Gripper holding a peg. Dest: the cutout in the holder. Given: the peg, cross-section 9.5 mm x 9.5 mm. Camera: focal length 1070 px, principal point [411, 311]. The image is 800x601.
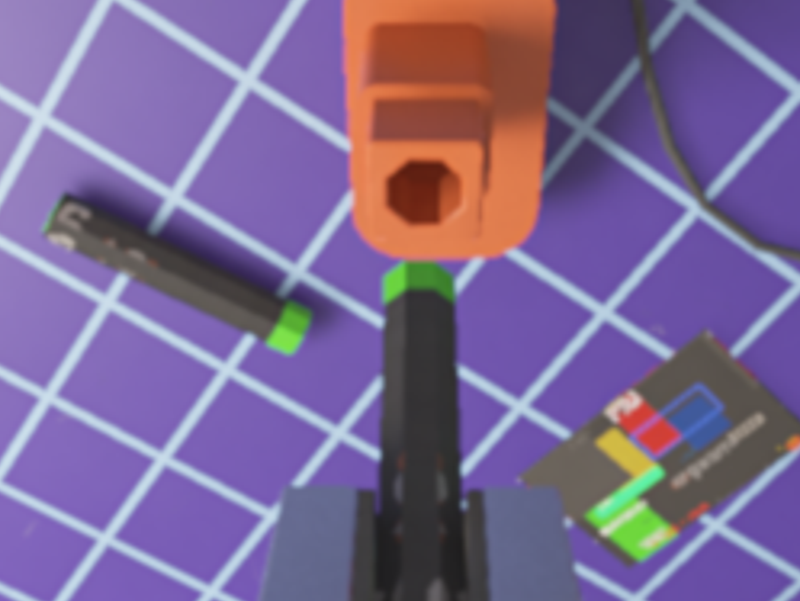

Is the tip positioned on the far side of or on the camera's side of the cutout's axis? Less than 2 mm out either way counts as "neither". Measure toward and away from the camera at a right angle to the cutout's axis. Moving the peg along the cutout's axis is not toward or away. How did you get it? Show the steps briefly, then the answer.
Tip at [419, 285], cutout at [425, 193]
Gap along the axis ≈ 13.2 mm
Pushed straight in, it lands at [420, 230]
Its miss has a component of 36.9 px away from the camera
Scale that way ≈ 5.84 px/mm
Offset = 36.9 / 5.84 = 6.3 mm
Answer: Far side
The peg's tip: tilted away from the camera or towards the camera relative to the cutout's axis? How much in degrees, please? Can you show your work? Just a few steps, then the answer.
If it were straight, the peg would be seen about 37° from end-on
It's seen about 42° from end-on
Its tail end leans 42 - 37 = 5° away from the camera, so its tip points towards the camera
Answer: Towards, 5°
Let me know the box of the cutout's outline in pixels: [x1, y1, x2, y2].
[386, 160, 463, 225]
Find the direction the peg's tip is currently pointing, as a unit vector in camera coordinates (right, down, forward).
[0.00, -0.69, 0.72]
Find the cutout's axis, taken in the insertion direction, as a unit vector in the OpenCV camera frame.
[0.01, -0.62, 0.78]
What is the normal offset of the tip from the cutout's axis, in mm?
6.4 mm
